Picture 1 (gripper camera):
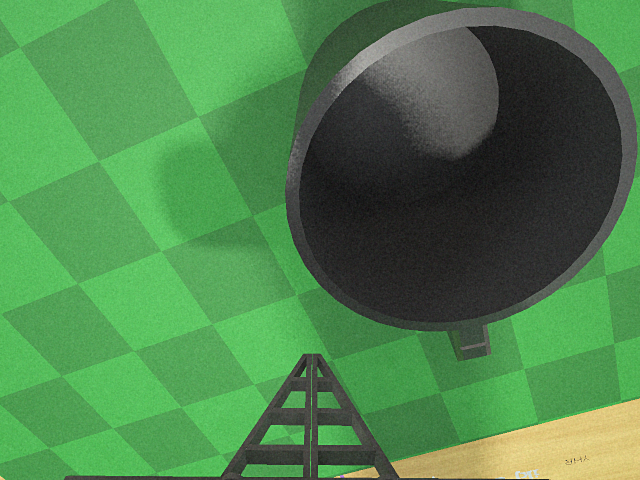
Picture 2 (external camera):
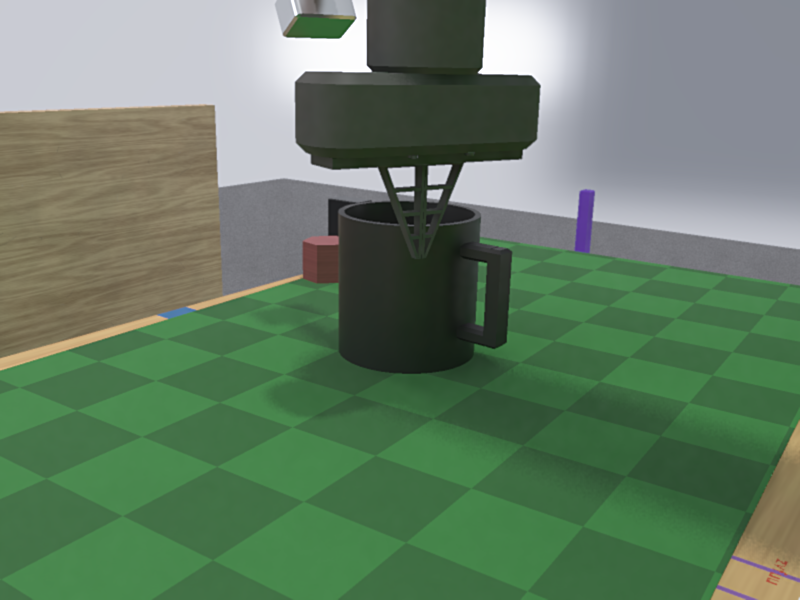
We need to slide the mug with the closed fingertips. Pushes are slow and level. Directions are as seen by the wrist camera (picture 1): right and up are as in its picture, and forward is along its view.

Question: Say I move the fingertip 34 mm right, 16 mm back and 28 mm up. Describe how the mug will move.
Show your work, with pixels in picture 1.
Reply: The push goes from (312, 358) to (419, 280).
In picture 1, it goes mostly right.
The center of mass is at (420, 154). Projected to the push's height, it's at (449, 202).
The push's line passes below the center of mass.
Pushing right, below the center of mass, turns it counterclockwise.
Answer: It slides, and turns counterclockwise by about 10° (seen from above).

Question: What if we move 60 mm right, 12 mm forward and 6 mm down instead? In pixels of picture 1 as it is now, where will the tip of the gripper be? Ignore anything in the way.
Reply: (471, 364)

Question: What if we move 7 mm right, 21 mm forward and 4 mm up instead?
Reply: (330, 335)

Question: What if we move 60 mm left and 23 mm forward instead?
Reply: (162, 343)

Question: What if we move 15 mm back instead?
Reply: (311, 370)

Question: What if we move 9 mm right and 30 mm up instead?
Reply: (339, 271)

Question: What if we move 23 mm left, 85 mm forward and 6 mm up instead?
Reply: (272, 305)

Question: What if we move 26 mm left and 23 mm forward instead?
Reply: (248, 342)
